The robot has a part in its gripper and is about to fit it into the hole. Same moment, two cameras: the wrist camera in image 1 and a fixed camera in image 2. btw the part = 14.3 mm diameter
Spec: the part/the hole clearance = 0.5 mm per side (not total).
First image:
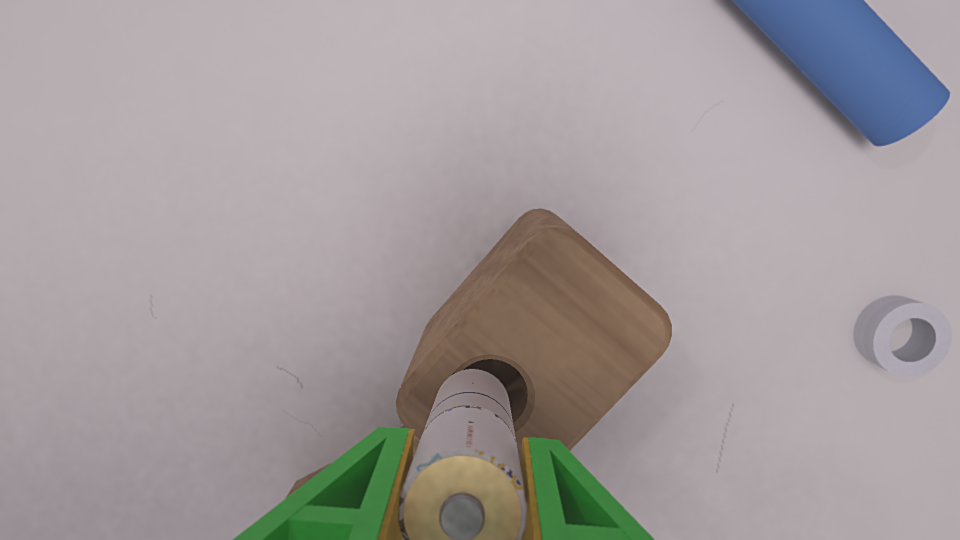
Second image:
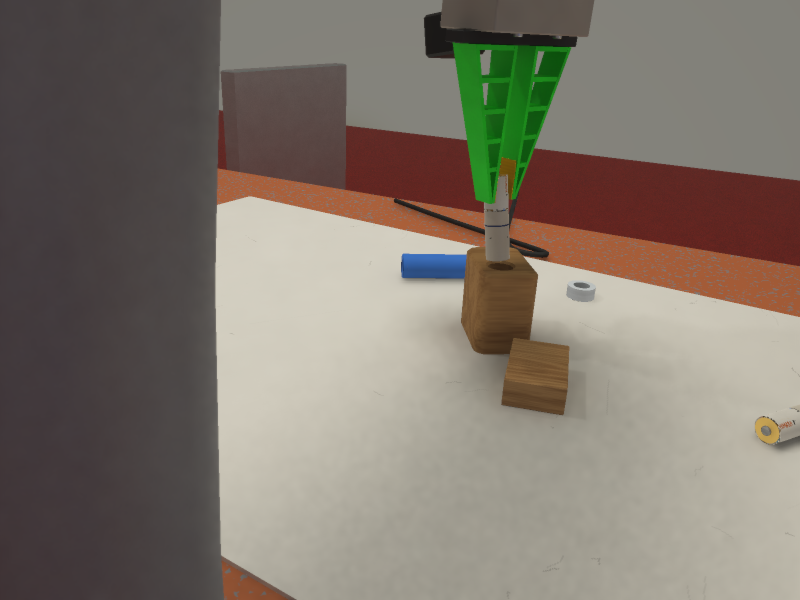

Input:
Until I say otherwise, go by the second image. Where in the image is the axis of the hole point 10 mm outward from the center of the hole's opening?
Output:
[502, 249]
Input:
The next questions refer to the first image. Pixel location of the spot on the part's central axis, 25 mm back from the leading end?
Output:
[468, 444]
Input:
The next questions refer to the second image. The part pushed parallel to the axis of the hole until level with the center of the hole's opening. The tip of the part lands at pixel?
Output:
[497, 266]
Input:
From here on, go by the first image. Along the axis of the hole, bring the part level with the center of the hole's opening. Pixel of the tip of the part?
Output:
[473, 396]
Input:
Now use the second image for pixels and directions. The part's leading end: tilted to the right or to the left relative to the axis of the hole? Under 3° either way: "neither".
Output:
Right
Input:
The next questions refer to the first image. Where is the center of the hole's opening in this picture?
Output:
[490, 397]
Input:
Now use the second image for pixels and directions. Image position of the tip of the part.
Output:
[497, 259]
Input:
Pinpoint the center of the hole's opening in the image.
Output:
[500, 265]
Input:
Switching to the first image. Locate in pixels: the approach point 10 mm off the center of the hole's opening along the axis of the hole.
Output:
[489, 418]
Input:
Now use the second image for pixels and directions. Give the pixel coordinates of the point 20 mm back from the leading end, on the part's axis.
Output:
[496, 226]
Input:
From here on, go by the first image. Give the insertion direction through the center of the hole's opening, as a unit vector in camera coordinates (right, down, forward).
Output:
[0.02, -0.17, 0.98]
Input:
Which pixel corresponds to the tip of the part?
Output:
[472, 405]
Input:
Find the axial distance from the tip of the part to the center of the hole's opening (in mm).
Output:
4.7
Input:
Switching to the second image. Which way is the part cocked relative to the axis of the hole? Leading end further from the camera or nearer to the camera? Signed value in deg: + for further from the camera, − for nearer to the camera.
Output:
-5.9
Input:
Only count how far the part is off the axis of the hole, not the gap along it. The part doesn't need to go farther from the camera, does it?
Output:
Yes, it does.
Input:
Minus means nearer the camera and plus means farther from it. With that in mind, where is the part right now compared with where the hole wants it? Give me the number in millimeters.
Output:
-2.7 mm
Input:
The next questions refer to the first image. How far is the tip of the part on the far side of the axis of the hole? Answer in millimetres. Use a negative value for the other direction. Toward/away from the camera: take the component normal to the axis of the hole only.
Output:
-0.1
